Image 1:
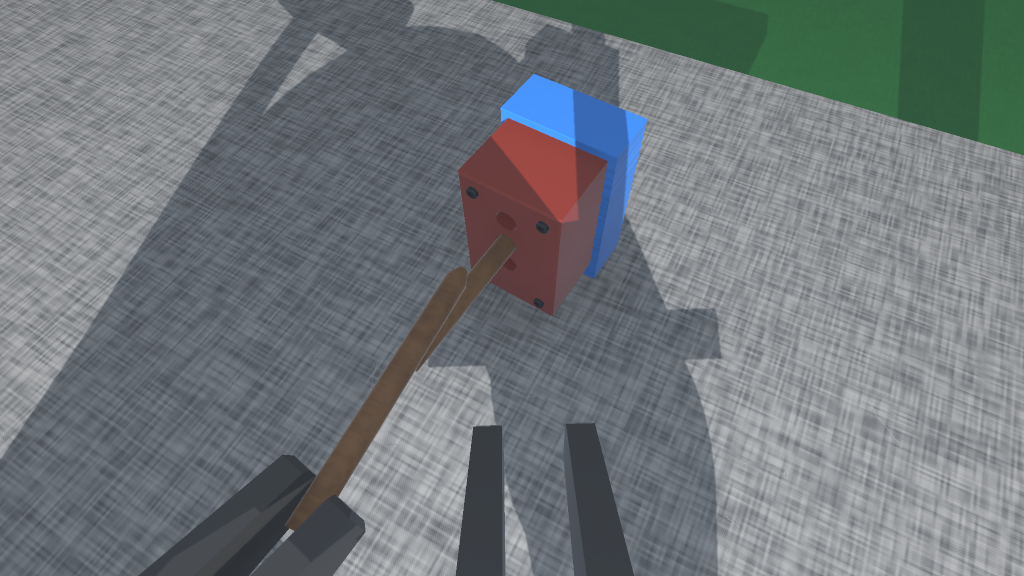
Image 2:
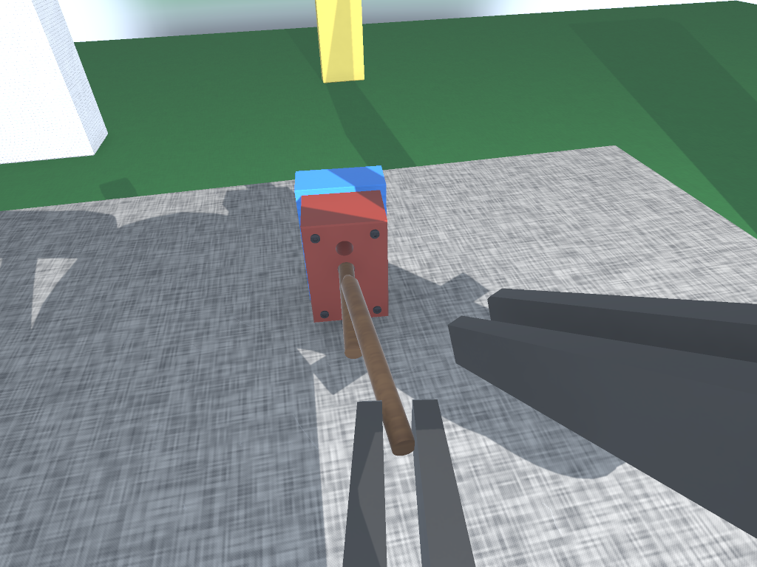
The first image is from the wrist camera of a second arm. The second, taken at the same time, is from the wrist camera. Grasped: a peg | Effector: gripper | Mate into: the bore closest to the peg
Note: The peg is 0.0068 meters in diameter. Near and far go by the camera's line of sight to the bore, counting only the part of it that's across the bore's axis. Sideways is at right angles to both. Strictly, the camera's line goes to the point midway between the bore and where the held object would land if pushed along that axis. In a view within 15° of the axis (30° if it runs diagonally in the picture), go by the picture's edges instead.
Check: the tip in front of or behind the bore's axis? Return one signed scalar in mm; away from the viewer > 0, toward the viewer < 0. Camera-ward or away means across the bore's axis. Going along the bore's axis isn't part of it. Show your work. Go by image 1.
Image 1: tip at (462, 270), bore at (506, 221)
Image 2: tip at (347, 277), bore at (344, 248)
Let g be the gap along the axis, d the offset away from image 1's camera, and s the offset to the right in image 1
s ≈ -0.5 mm
In image 1 it looks 18.6 mm out along the axis: 0.85 g + 0.52 d = 18.6
In image 2 it looks 0.0 mm across the axis (right is positive): -0.44 d + 0.9 s = 0.0
Solving: g = 22.5 mm, d = -1.0 mm
Final answer: -1.0

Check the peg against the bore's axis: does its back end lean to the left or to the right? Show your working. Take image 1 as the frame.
Tip at (462, 270)
50 mm back along its center line: (365, 425)
If it were straight, that would be at (342, 412)
The difference has a component of 25.6 px to the right
At about 4.12 px/mm, that's 25.6 / 4.12 = 6.2 mm
Its back end leans asin(6.2 / 50) = 7° that way, so its tip points to the left
Final answer: right

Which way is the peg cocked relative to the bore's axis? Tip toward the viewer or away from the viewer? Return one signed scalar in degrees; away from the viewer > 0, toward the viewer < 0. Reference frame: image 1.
4
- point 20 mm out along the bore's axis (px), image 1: (467, 266)
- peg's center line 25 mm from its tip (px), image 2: (361, 320)
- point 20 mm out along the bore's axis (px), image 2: (347, 276)
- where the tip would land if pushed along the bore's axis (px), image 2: (344, 245)
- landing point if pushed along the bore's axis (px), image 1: (506, 218)
